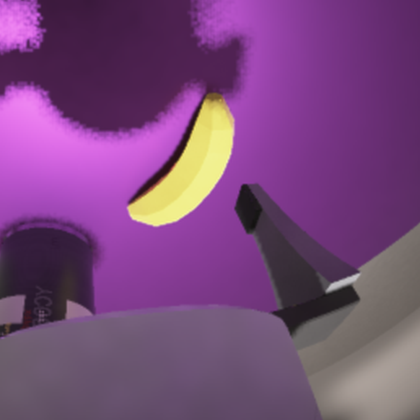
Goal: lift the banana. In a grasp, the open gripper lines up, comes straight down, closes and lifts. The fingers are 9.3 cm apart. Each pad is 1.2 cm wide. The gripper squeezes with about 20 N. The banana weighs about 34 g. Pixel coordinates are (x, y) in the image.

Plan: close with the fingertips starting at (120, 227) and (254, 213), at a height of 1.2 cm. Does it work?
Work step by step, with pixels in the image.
Way in: clear.
The fingers overlap it by 0.4 cm from their tips.
They only catch its edge, so the first finger pushes it aside.
Answer: No
